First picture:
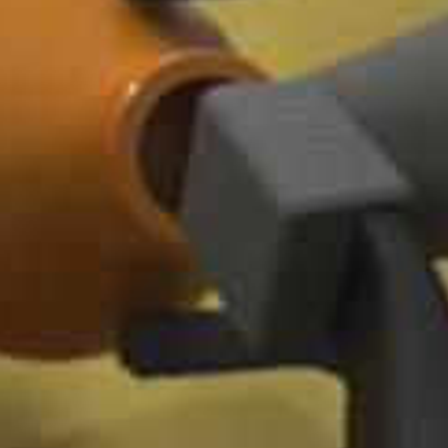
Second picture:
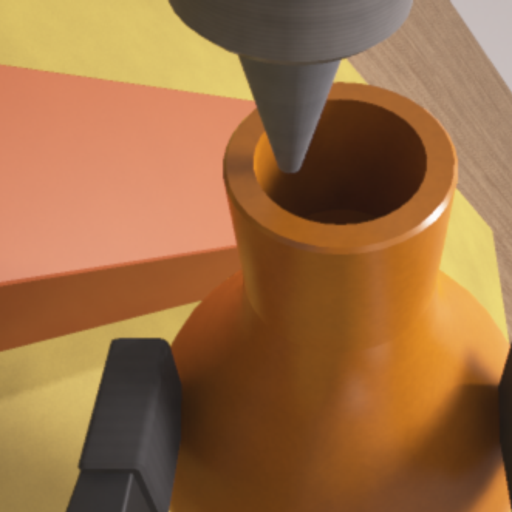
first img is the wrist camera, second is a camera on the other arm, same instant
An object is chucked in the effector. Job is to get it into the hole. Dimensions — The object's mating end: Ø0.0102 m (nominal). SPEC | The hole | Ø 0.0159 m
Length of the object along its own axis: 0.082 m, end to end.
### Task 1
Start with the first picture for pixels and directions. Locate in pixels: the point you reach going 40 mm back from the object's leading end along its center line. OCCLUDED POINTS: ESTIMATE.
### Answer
(390, 154)
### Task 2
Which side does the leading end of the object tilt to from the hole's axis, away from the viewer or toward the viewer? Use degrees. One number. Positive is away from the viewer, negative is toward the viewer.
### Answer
2
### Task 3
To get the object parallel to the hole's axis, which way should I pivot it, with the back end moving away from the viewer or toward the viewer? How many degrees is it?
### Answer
Away, 2°
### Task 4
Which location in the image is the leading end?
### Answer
(218, 192)
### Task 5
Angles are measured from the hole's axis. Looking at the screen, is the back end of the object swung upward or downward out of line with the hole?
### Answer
upward
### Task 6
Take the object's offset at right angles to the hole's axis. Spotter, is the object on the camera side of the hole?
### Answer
No
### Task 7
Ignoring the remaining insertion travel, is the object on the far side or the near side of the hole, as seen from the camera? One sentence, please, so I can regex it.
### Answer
It is on the far side.
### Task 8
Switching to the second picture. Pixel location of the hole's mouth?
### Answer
(340, 158)
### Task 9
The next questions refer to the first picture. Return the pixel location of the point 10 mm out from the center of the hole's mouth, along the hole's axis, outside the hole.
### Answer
(244, 146)
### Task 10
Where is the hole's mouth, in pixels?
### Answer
(207, 149)
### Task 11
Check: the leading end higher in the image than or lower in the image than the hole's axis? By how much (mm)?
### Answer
Lower, 4.6 mm
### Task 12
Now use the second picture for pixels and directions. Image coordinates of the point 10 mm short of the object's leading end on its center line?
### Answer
(289, 67)
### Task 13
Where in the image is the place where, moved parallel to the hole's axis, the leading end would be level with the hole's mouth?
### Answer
(289, 166)
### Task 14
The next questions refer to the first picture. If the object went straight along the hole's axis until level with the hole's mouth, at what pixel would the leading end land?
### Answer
(217, 192)
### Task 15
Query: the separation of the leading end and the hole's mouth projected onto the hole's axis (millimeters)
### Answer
0.2 mm
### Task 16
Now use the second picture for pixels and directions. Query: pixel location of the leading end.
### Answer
(289, 165)
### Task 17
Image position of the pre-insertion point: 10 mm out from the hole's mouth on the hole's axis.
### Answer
(340, 63)
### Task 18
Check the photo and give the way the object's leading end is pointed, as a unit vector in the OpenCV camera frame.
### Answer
[-0.07, 0.52, 0.85]
